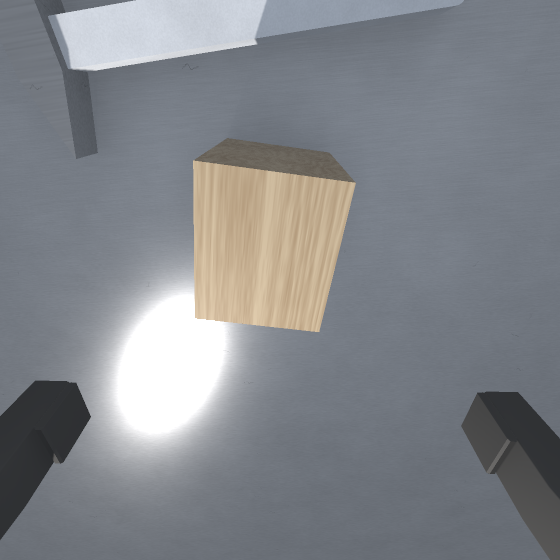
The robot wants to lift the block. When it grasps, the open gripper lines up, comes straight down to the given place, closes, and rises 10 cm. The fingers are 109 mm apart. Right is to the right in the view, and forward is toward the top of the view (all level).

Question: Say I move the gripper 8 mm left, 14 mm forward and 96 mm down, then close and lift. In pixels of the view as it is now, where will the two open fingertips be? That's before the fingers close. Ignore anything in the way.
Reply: (162, 230) and (367, 236)

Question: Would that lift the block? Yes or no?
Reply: Yes

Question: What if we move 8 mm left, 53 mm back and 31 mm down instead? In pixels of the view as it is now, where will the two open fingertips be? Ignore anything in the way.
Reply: (140, 421) and (379, 427)

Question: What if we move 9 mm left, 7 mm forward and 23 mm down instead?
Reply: (90, 327) and (414, 335)

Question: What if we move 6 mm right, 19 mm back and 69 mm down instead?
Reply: (184, 310) and (399, 315)
